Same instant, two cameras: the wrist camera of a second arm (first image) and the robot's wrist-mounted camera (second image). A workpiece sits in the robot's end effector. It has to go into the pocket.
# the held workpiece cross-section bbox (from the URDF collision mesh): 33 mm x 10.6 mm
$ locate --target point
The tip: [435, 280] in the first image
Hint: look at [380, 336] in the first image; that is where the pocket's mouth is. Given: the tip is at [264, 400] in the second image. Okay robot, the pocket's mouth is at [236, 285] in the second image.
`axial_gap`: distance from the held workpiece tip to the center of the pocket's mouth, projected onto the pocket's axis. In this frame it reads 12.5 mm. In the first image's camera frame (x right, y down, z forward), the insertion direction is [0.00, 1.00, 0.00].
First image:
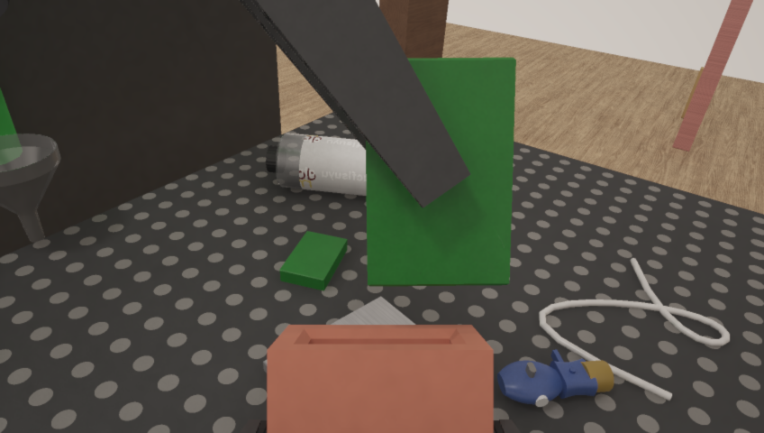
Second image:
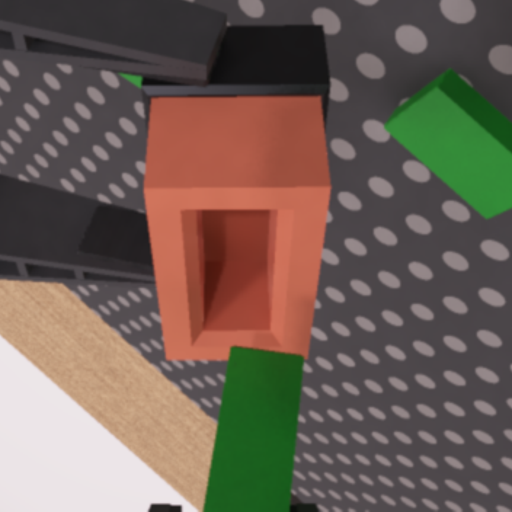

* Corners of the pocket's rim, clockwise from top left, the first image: [311, 330], [449, 330], [456, 342], [303, 342]
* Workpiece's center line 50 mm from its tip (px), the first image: [437, 67]
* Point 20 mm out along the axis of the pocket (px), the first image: [380, 250]
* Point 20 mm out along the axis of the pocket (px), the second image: [238, 408]
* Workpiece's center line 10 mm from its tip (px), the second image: [256, 462]
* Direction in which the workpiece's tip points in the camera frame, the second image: [0.16, -0.73, 0.66]
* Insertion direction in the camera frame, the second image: [0.01, -0.75, 0.67]
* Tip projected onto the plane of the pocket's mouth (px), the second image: [262, 330]
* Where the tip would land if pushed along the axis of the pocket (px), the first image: [436, 331]

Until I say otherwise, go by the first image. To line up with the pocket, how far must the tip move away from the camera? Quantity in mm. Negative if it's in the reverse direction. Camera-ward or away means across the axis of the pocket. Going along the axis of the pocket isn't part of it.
-5.0

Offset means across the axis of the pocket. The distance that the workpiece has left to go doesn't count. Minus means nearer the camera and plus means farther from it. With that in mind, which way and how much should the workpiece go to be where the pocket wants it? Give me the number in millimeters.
-5.0 mm

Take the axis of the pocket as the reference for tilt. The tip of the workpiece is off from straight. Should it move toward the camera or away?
toward

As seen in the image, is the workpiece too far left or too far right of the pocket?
Too far right

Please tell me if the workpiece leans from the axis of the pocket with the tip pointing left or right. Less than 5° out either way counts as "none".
none

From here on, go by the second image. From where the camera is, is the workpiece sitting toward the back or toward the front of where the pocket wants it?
back

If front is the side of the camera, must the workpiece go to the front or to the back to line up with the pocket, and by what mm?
To the front, 13.7 mm.
